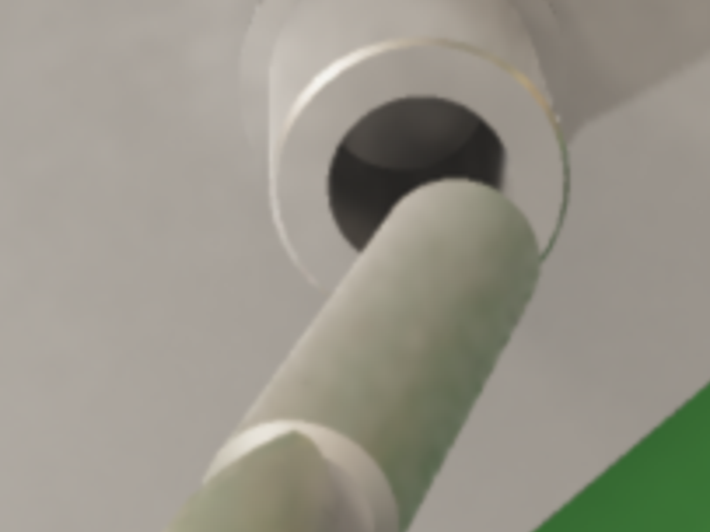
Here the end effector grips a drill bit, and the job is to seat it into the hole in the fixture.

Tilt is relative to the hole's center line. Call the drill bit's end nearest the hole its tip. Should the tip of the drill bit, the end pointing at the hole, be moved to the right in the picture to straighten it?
No

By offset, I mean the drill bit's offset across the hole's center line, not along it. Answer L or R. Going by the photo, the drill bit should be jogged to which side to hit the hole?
L

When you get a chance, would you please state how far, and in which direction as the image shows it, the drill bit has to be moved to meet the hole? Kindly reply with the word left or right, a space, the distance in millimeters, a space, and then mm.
left 1.7 mm

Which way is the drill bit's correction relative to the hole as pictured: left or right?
Left

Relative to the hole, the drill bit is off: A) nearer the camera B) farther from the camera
B

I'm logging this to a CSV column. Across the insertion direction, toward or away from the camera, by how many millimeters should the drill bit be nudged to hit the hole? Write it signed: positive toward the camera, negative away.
1.3

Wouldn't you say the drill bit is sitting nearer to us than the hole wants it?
No
